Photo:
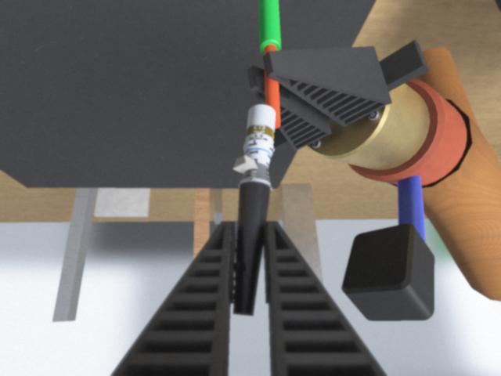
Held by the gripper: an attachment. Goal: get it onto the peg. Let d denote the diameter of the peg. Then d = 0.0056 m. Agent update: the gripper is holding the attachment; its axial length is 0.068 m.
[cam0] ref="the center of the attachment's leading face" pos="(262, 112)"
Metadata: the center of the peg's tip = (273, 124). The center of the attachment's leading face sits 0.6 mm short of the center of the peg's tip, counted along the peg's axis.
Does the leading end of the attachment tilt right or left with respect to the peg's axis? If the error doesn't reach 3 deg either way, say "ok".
Right

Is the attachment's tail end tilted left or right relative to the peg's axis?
Left

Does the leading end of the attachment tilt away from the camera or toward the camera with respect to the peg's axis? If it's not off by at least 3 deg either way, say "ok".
ok

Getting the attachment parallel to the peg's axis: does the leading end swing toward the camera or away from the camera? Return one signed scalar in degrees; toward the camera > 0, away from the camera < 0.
+0.6

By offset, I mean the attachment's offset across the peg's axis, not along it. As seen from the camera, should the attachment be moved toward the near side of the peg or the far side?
far

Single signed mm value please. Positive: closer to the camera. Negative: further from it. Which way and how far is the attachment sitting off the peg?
8
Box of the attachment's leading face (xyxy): [248, 103, 275, 121]
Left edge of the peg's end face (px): (265, 125)
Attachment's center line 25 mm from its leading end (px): (256, 174)
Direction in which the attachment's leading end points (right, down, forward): [0.09, -0.91, 0.40]
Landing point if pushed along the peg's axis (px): (262, 111)
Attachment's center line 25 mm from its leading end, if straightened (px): (263, 174)
